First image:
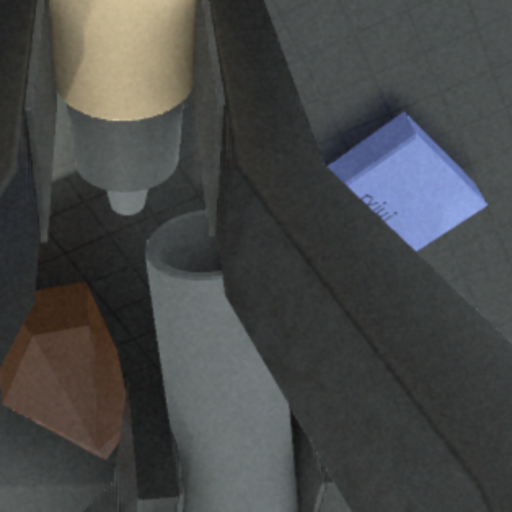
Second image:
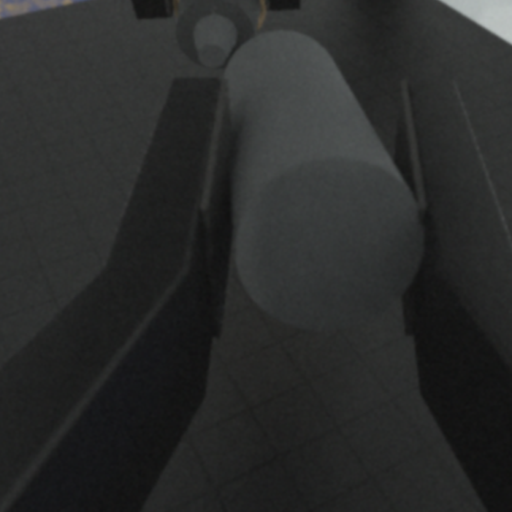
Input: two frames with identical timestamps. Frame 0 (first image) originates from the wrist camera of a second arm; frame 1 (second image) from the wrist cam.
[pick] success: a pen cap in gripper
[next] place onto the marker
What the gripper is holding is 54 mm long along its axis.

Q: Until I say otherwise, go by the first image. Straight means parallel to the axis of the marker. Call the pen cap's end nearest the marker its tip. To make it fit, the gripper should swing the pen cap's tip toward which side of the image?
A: Right
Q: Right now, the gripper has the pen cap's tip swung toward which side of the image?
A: Left
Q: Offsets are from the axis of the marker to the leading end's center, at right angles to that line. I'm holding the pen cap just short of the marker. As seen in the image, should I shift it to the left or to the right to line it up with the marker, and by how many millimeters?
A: To the left, 11.0 mm
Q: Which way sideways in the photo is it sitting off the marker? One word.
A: right
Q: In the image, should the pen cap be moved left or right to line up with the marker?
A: Left
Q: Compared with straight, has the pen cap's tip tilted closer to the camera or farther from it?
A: Farther from the camera.
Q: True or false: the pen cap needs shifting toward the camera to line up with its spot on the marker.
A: True
